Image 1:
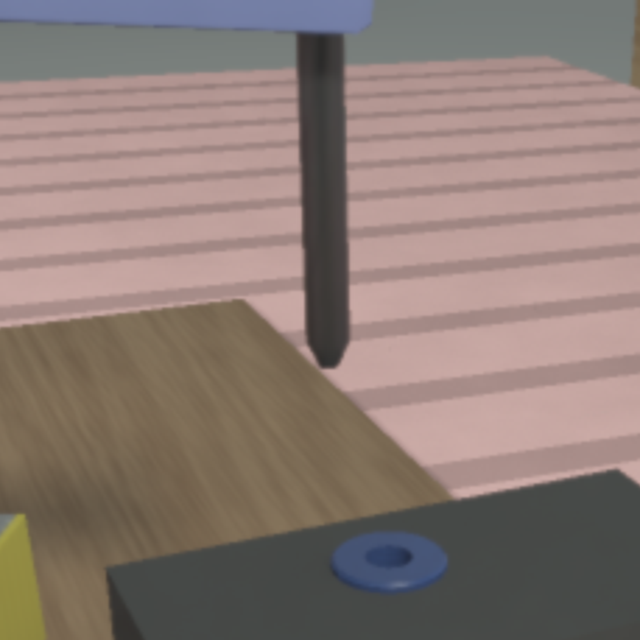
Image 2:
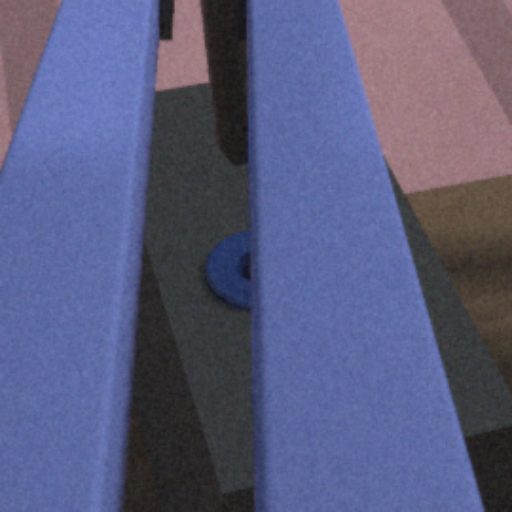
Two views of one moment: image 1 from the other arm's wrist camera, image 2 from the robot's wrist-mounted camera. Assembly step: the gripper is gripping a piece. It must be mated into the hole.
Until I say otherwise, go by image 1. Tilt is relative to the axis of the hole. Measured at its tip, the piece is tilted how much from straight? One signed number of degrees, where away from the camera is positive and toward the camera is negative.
-5°
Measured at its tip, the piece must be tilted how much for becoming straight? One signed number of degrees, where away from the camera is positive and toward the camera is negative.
+5°
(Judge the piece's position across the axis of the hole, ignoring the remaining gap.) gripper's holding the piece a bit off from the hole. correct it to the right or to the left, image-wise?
to the right
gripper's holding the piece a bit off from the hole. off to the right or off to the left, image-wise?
to the left
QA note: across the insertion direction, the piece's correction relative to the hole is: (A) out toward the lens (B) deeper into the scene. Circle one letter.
A
